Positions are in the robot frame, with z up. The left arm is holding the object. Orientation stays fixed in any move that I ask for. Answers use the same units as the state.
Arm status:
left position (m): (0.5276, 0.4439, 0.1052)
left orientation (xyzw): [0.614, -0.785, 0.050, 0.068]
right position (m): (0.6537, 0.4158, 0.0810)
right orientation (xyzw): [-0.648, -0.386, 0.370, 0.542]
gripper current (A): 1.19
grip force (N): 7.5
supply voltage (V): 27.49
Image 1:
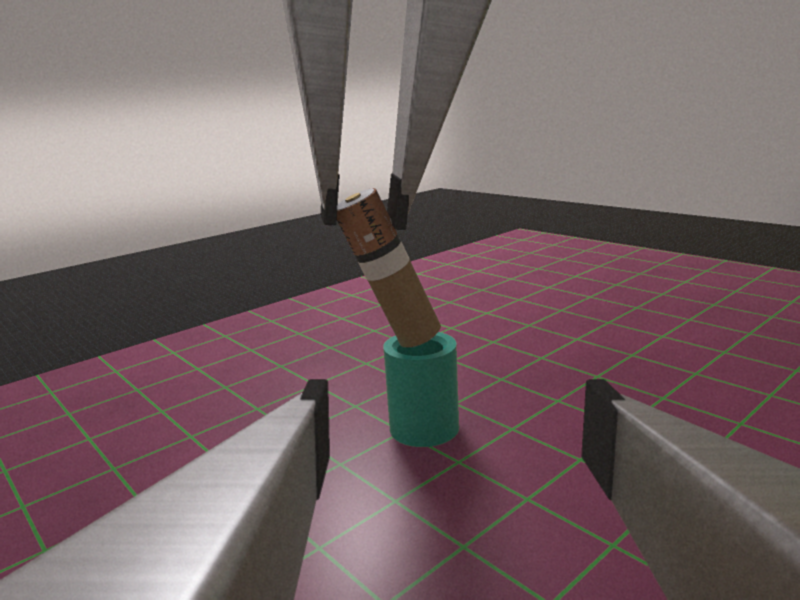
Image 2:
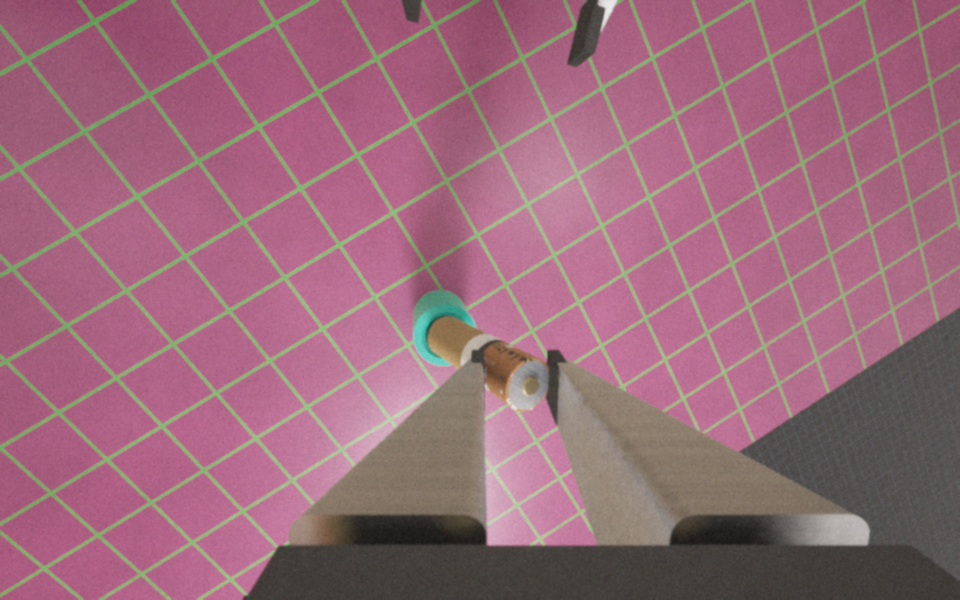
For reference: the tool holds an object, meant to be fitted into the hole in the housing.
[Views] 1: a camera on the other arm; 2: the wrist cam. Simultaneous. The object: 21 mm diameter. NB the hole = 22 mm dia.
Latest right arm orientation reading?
[-0.648, -0.386, 0.370, 0.542]
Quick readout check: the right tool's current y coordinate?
0.4158
